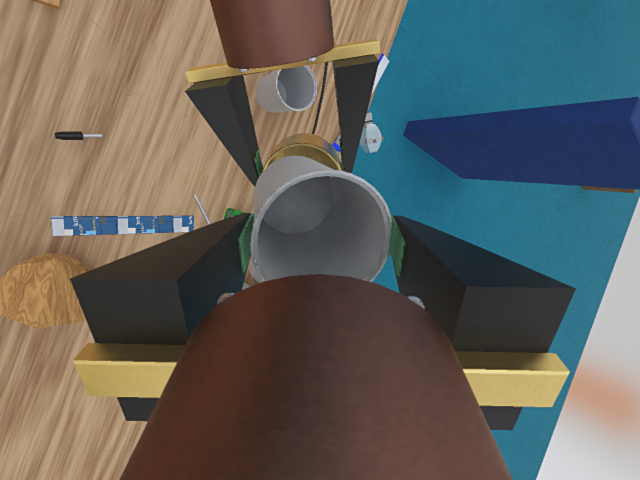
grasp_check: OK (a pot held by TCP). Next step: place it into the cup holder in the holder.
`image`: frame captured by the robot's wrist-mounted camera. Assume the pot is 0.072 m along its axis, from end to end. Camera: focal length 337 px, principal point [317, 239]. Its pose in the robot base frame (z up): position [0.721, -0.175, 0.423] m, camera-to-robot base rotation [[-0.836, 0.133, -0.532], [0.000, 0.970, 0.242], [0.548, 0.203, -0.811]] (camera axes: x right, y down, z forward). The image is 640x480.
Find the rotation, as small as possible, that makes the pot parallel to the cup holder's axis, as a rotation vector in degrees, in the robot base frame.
[-6, 14, 0]

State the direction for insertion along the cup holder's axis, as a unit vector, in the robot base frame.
[-0.55, -0.24, -0.80]

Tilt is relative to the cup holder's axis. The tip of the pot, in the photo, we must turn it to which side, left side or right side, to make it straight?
right

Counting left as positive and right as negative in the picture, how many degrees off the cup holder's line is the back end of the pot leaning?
-12°

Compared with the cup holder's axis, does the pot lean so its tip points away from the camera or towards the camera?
Away

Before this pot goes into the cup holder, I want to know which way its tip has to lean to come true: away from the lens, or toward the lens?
Toward the lens

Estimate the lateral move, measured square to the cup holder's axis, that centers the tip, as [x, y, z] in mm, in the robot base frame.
[-2.5, 0.0, 1.7]
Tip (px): [295, 196]
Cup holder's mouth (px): [302, 185]
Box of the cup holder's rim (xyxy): [263, 145, 341, 221]
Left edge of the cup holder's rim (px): [263, 177]
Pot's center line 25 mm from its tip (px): [302, 209]
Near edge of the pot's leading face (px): [301, 156]
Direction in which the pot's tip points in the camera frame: [-0.22, -0.37, 0.90]
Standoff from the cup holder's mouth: 21.0 mm
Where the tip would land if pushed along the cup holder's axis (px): [297, 185]
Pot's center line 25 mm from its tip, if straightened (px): [291, 213]
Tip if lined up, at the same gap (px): [300, 196]
